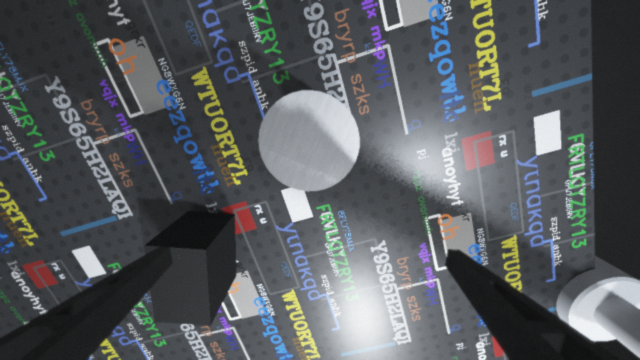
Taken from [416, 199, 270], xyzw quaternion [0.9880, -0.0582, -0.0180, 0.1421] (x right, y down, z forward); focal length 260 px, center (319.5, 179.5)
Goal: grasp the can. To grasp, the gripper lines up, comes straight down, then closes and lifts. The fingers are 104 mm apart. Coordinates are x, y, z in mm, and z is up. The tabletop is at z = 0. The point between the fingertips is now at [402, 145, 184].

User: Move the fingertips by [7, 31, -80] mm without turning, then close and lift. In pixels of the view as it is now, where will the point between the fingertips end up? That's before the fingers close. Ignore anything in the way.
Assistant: [319, 141]

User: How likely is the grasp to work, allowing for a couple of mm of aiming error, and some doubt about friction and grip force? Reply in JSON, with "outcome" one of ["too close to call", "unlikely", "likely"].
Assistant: {"outcome": "likely"}

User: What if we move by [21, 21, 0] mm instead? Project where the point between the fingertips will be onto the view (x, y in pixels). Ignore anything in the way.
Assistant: [358, 199]

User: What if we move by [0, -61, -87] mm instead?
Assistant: [325, 262]
